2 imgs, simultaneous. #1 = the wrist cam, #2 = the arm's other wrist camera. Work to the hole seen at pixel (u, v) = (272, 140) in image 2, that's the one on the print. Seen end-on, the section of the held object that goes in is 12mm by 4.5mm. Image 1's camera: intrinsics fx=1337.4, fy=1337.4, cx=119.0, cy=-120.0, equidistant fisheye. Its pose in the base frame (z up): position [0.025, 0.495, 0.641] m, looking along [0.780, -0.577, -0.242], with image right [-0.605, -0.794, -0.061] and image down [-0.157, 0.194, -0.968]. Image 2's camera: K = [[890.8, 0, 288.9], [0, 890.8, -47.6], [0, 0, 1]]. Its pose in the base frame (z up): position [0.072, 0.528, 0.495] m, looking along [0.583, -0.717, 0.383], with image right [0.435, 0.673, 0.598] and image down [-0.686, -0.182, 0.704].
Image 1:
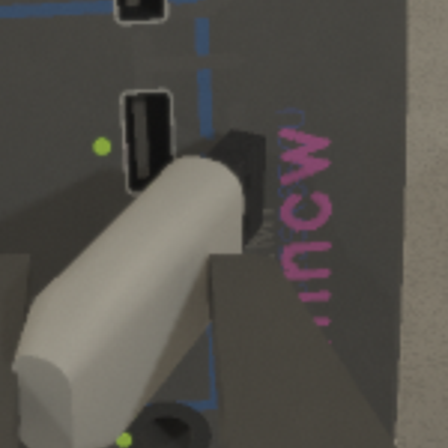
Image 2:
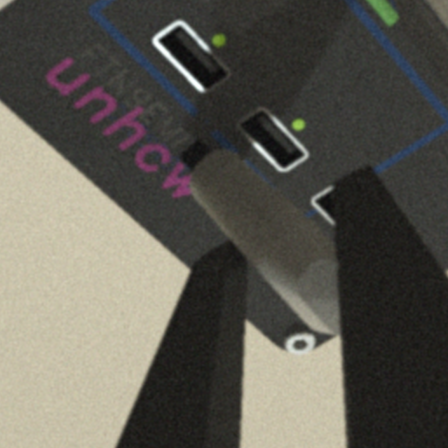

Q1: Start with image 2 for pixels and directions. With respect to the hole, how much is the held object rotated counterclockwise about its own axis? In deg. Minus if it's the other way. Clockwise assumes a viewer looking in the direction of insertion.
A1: -4

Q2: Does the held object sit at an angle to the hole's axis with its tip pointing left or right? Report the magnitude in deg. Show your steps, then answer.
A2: Tip at (208, 170)
30 mm back along its center line: (279, 242)
If it were straight, that would be at (205, 310)
The difference has a component of 75.5 px right
At about 7.16 px/mm, that's 75.5 / 7.16 = 10.5 mm
Its back end leans asin(10.5 / 30) = 20° that way, so its tip points left
Answer: Left, 20°

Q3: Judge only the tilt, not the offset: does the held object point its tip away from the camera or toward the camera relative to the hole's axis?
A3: Away

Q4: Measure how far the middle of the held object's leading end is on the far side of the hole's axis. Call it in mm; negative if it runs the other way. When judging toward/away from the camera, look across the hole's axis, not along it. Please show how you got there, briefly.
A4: Image 2: tip at (208, 170), hole at (272, 140)
Image 1: tip at (247, 177), hole at (149, 143)
Let g be the gap along the axis, d the offset away from image 2's camera, and s the offset to the right in image 2
s ≈ -11.1 mm
In image 2 it looks 4.1 mm out along the axis: 0.61 g + 0.79 d + 0.05 s = 4.1
In image 1 it looks 4.4 mm out along the axis: 0.43 g - 0.74 d - 0.52 s = 4.4
Solving: g = 3.0 mm, d = 3.6 mm
Answer: 3.6
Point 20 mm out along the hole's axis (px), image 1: (151, 225)
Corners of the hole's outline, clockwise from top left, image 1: (122, 93), (169, 91), (174, 190), (129, 192)
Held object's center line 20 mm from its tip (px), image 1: (173, 263)
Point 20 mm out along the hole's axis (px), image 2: (279, 221)
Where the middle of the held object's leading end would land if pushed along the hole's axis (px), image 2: (209, 159)
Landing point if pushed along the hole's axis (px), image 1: (245, 166)
